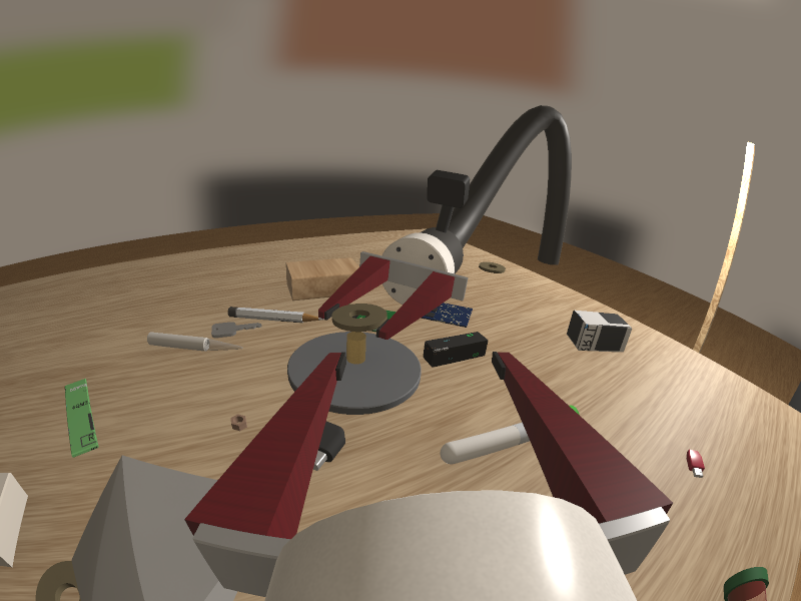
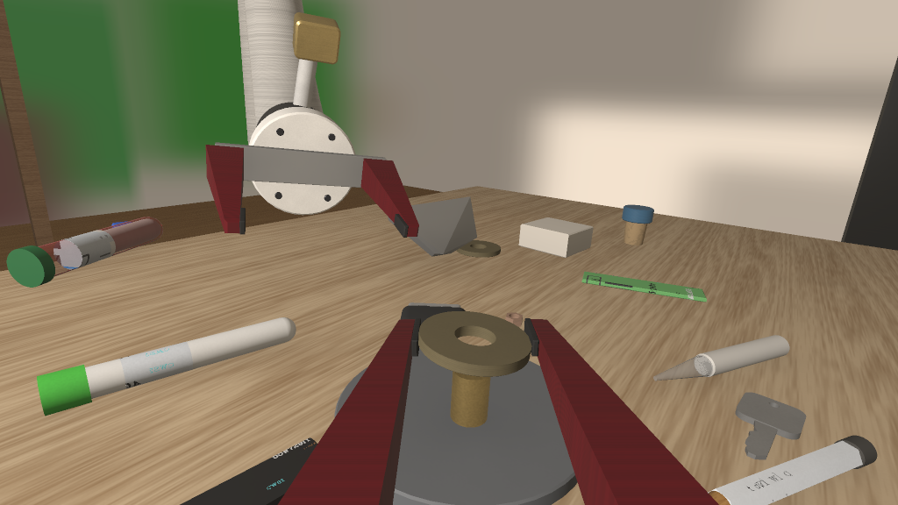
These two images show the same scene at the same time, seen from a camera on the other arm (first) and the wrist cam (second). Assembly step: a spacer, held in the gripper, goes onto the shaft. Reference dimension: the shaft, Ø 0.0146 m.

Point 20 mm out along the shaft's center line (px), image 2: [475, 321]
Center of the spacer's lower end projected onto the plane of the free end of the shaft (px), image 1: [359, 333]
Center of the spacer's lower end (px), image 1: [359, 319]
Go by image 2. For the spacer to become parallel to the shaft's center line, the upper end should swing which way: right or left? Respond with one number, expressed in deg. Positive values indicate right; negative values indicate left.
-4
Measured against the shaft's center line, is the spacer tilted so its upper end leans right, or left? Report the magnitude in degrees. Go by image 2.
Right, 4 deg
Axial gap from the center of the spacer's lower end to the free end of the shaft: 12 mm
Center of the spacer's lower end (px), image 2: [473, 345]
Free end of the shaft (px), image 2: [471, 369]
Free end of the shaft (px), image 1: [356, 335]
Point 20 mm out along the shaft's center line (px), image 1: [357, 311]
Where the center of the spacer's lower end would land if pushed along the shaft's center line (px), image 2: [471, 375]
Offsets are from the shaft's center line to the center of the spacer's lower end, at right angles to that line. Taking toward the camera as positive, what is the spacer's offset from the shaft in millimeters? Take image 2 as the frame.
4 mm
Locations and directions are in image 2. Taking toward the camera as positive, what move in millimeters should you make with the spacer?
-4 mm
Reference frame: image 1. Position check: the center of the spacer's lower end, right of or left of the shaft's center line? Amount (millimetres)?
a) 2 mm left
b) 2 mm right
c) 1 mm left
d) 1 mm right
b
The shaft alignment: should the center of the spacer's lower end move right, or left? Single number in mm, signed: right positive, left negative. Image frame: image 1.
-2
